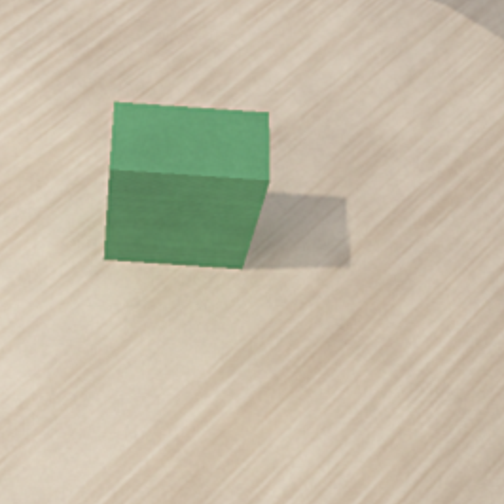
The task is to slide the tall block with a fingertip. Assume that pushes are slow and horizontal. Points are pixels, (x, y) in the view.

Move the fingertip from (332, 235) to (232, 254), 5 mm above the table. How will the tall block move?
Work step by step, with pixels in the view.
In the view, it goes mostly left.
The center of mass is at (181, 190). Projected to the push's height, it's at (175, 227).
The push's line passes below the center of mass.
Pushing left, below the center of mass, turns it clockwise.
Answer: It slides, and turns clockwise by about 10° (seen from above).
